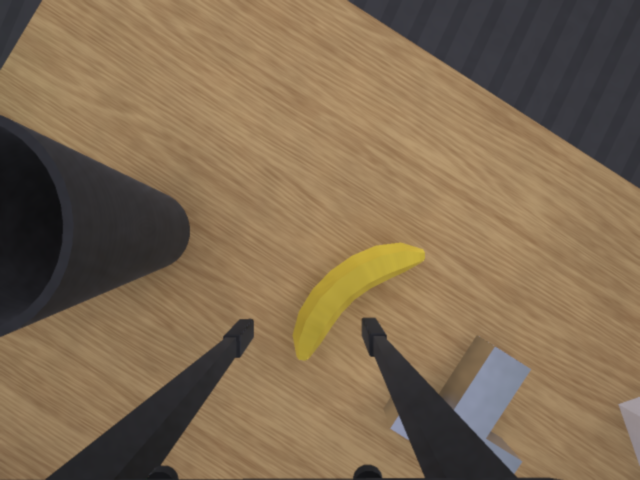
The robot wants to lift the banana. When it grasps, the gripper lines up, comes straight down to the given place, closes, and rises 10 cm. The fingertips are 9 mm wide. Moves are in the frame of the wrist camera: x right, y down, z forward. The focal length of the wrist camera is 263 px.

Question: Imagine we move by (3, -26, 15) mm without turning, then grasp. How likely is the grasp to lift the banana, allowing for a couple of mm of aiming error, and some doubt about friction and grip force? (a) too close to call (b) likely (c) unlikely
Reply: c
